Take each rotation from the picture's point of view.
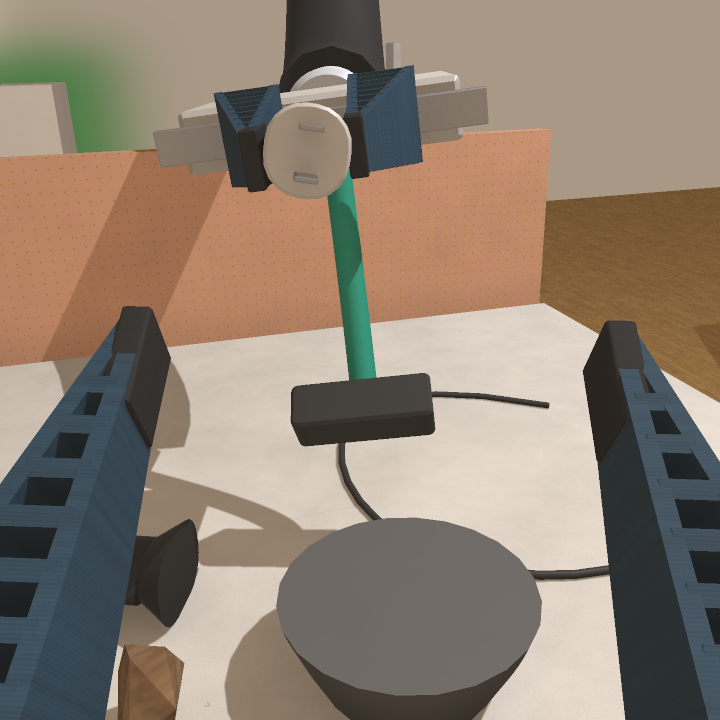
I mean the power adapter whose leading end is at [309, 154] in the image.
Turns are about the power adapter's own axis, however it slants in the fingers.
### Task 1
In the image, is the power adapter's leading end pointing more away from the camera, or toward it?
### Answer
Toward
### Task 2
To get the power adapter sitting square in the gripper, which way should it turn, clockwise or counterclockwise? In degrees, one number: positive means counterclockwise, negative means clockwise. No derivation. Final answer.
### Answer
+15
